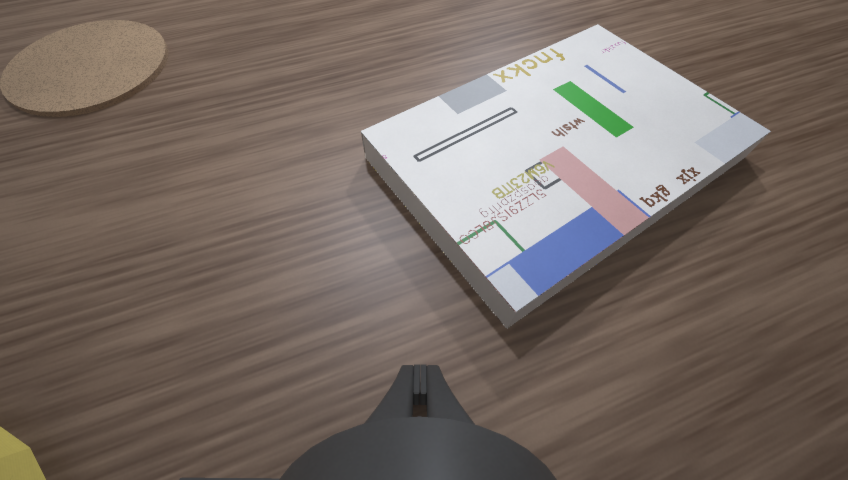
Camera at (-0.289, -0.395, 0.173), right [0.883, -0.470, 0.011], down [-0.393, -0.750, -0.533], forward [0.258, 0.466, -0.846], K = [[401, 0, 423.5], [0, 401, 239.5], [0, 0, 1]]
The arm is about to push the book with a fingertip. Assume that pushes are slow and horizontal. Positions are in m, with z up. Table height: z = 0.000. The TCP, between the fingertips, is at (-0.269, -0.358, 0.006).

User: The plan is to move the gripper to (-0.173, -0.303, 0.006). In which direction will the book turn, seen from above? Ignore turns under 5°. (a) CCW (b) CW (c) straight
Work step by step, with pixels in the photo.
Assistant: The push goes from (420, 369) to (530, 191).
In the photo, it goes mostly up.
The center of mass is at (561, 144). Projected to the push's height, it's at (559, 150).
The push's line passes through the center of mass.
Pushing up, through the center of mass, slides it with almost no turn.
Answer: c

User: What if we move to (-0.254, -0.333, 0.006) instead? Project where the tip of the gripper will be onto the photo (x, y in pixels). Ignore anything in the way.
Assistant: (424, 304)
